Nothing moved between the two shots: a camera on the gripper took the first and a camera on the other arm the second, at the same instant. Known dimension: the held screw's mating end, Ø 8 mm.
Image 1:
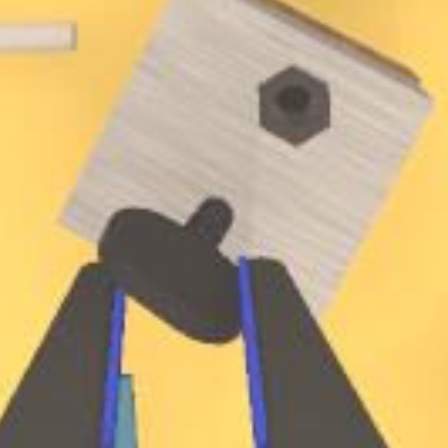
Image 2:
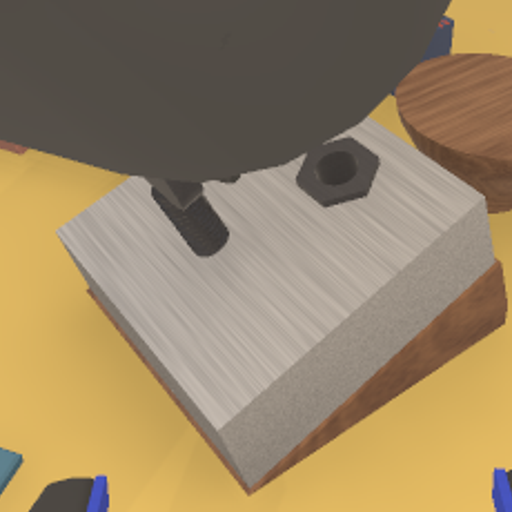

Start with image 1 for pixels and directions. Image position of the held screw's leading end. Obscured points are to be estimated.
(216, 214)

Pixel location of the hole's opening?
(294, 106)

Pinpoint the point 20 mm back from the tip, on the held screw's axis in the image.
(187, 254)

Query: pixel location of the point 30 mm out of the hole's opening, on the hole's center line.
(300, 148)

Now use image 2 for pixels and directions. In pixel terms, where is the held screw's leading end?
(211, 241)

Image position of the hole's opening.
(336, 168)

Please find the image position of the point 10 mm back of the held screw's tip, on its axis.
(187, 207)

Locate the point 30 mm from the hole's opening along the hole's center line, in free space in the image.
(304, 59)

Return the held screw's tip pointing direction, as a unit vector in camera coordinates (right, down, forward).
[0.40, 0.75, 0.53]

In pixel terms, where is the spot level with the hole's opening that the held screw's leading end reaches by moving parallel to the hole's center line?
(212, 244)

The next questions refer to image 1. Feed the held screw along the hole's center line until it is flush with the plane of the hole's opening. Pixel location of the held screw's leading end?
(216, 212)

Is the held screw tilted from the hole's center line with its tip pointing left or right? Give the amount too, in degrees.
12° right

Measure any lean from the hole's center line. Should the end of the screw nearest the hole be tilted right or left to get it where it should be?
left

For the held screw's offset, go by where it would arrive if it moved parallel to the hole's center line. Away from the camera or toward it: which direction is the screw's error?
Away from the camera.

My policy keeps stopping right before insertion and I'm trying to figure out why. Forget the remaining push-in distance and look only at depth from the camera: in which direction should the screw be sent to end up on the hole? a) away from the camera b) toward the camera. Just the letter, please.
b

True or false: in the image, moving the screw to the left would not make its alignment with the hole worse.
False

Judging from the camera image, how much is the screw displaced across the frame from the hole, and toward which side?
15 mm toward the left

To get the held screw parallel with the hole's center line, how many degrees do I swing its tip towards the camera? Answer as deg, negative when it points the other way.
-2

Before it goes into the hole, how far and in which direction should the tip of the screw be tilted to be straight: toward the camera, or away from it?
2° away from the camera

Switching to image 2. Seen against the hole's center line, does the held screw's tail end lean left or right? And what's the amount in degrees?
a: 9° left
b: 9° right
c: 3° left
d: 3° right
a

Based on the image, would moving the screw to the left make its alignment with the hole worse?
Yes

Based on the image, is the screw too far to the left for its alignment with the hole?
Yes
